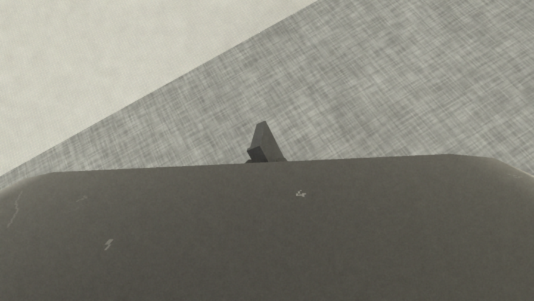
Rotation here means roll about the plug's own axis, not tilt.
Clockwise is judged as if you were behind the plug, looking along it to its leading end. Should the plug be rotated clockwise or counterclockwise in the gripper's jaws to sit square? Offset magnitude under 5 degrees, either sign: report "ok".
clockwise
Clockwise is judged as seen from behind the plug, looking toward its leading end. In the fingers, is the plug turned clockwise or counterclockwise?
counterclockwise
